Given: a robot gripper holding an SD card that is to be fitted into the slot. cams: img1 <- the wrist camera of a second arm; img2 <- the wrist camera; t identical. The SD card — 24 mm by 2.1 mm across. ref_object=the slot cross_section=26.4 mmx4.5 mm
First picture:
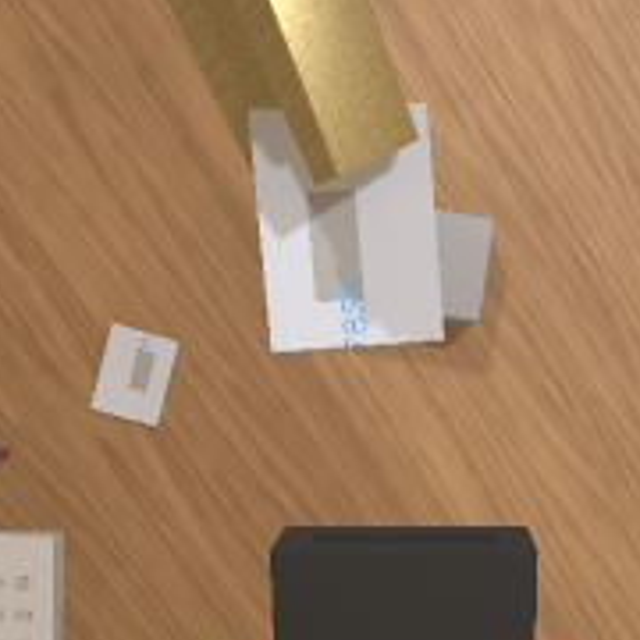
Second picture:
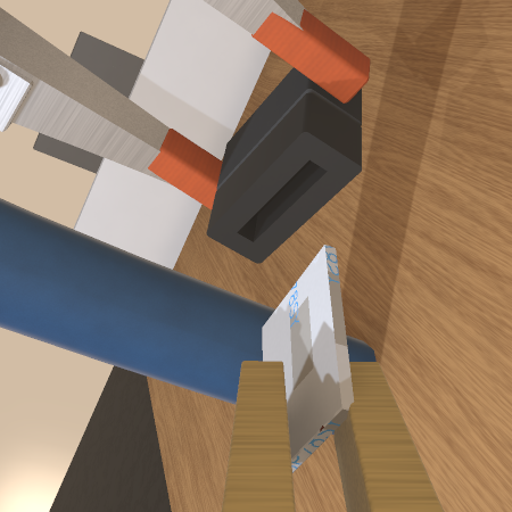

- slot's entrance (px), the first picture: x=405, y=538
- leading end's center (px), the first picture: x=358, y=347
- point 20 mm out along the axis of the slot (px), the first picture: x=404, y=400
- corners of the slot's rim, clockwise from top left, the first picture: x=315, y=534, x=495, y=534, x=497, y=542, x=311, y=542
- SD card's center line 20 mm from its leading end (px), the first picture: x=345, y=199
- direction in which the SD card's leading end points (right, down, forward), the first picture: [0.08, 0.99, 0.14]
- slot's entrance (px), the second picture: x=280, y=203
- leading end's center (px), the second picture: x=297, y=289
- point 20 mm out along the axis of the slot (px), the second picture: x=271, y=273
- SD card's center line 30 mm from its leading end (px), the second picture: x=305, y=440
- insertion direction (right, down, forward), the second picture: [0.10, -0.66, 0.74]
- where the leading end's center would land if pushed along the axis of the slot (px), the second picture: x=305, y=190
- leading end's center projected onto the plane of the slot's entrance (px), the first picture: x=361, y=535
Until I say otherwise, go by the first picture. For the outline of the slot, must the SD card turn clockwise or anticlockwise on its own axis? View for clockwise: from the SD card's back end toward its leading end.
clockwise
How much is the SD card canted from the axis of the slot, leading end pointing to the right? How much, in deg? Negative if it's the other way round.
4
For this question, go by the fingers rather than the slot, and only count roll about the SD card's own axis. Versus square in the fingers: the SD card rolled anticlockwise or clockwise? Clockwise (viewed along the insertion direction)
clockwise
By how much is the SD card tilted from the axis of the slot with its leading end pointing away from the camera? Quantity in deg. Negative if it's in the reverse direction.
-5
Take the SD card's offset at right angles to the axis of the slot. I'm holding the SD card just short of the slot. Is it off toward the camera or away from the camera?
It's off away from the camera.
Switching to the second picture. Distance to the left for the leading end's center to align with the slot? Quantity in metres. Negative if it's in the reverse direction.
0.0050
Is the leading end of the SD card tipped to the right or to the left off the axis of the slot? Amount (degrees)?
left, 6°
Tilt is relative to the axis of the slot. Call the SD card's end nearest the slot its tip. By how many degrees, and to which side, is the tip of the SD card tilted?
6° to the left
